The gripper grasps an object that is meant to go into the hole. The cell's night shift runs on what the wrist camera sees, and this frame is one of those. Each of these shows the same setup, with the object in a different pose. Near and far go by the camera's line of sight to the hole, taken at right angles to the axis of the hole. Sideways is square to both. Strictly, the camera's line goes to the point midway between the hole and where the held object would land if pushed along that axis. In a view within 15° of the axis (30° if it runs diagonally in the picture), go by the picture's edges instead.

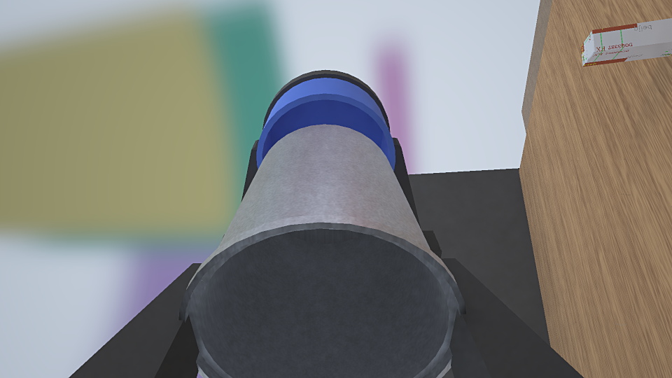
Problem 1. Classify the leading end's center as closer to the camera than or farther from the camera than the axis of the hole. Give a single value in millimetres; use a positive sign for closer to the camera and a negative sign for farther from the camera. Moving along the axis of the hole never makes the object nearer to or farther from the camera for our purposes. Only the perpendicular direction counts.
0.0

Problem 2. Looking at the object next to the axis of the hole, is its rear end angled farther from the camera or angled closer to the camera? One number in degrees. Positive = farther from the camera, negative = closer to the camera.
0

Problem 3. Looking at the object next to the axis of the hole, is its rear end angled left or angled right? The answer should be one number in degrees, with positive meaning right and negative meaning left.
0
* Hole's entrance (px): (326, 162)

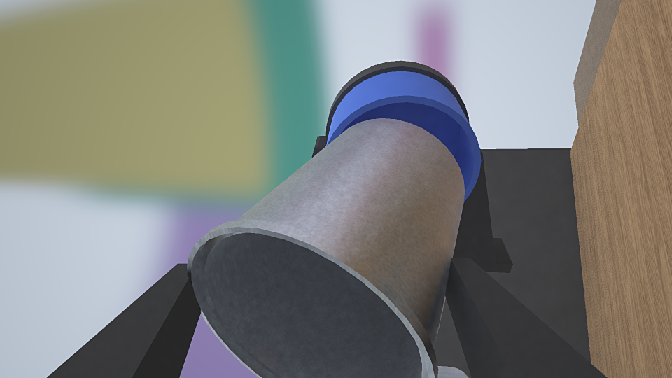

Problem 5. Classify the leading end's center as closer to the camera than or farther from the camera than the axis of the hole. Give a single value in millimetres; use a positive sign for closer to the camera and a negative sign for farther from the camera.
1.2

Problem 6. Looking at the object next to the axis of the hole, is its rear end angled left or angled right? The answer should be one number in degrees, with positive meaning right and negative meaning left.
-20
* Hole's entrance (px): (400, 170)

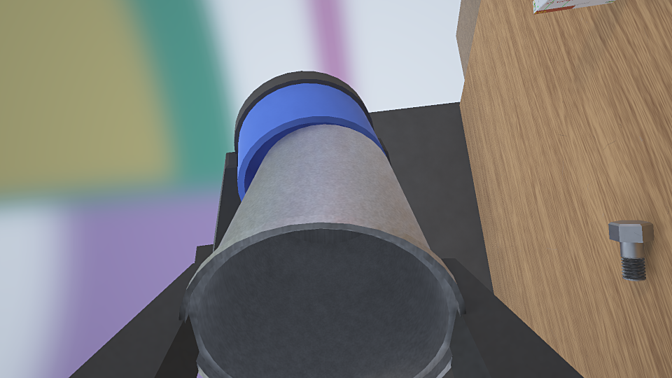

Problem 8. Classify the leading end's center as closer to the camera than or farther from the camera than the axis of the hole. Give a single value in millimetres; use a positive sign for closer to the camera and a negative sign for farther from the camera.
2.3

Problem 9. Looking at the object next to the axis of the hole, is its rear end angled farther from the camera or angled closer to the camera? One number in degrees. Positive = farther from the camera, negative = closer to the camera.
-12

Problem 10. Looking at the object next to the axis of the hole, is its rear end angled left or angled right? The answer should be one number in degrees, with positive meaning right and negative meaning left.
-8
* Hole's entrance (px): (315, 184)

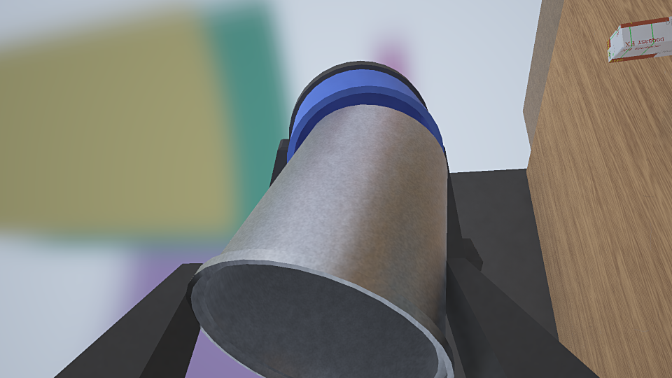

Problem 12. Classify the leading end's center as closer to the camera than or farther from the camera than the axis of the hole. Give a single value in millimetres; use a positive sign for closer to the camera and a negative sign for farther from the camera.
1.7

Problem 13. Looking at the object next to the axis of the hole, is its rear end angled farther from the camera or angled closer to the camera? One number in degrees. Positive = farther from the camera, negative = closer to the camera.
8

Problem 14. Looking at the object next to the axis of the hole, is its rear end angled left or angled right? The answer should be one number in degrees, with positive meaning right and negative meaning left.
-20
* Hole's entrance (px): (365, 164)

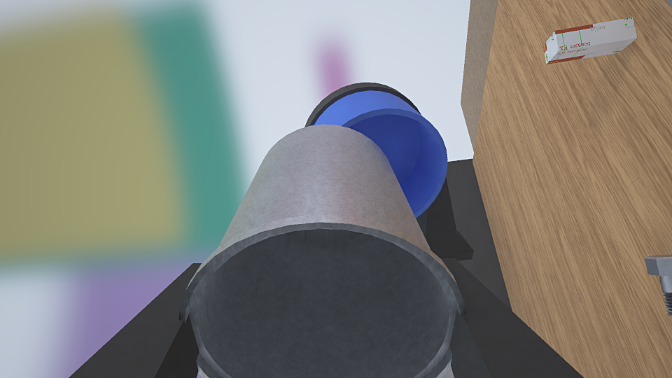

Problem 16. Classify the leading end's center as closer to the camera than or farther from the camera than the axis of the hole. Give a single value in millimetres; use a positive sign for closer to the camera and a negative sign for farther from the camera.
12.5

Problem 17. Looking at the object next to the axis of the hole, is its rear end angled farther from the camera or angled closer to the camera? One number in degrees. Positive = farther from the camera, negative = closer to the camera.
-4

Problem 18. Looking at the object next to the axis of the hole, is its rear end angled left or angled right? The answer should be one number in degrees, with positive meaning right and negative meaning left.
-8
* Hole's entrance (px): (382, 176)

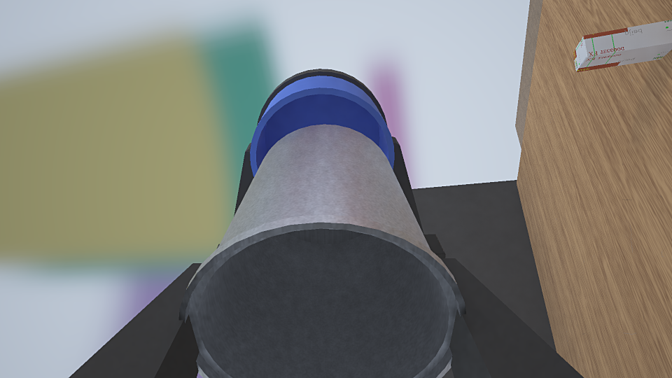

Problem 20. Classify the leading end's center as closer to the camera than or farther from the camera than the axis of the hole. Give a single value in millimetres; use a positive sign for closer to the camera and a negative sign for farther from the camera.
-3.3

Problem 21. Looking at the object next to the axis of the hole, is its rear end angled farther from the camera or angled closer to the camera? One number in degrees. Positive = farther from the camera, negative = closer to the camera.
3

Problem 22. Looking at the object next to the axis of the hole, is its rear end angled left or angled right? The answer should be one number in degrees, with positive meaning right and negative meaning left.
-1
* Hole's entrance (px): (322, 160)

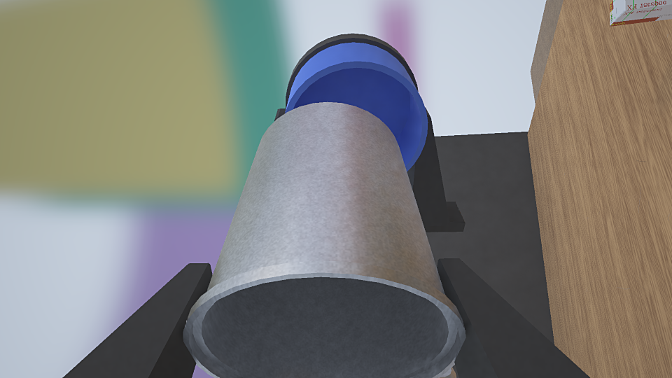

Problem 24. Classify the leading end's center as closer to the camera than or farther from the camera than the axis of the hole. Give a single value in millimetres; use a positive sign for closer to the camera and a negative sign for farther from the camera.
0.6

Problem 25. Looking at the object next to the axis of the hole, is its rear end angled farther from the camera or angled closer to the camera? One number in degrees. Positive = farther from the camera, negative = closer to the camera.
7

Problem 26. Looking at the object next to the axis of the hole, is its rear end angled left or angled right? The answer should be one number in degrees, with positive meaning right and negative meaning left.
-1
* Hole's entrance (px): (355, 134)

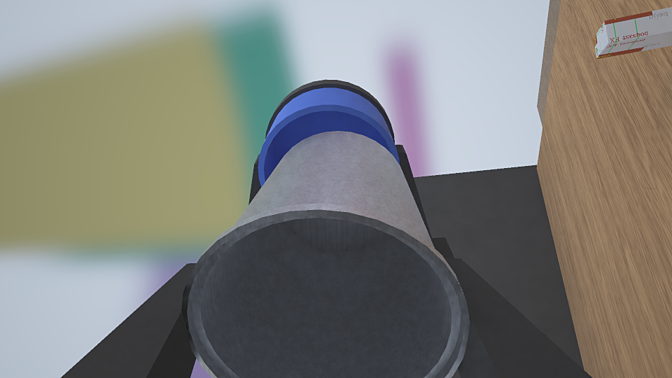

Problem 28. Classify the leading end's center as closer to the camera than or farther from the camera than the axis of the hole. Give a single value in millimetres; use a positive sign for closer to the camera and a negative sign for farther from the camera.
-0.1

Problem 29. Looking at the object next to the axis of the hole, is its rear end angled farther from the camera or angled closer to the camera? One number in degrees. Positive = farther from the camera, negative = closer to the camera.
-3

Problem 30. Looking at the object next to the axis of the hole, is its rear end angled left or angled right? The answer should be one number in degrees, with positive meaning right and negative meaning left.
-3
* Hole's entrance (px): (329, 174)
